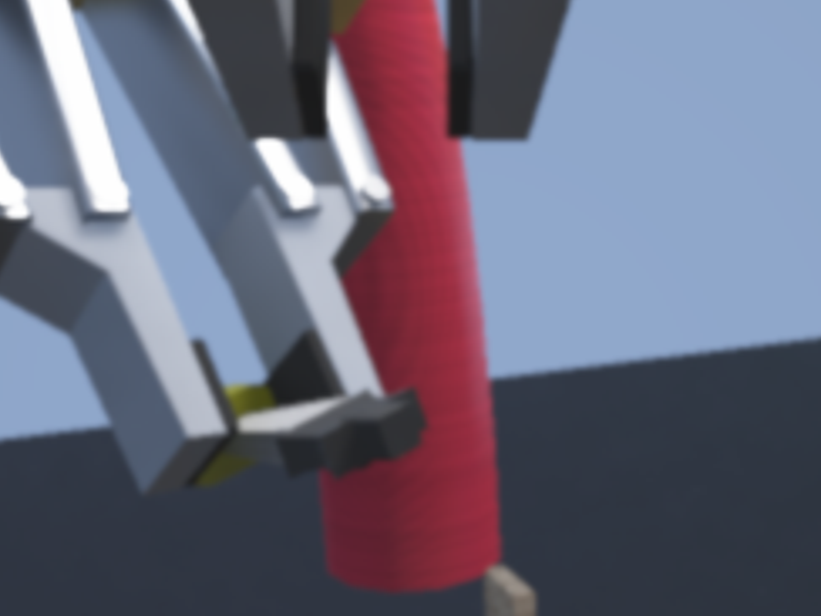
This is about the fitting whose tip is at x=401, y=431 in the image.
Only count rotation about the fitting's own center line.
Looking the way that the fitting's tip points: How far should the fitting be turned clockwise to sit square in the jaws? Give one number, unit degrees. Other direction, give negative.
-16.7
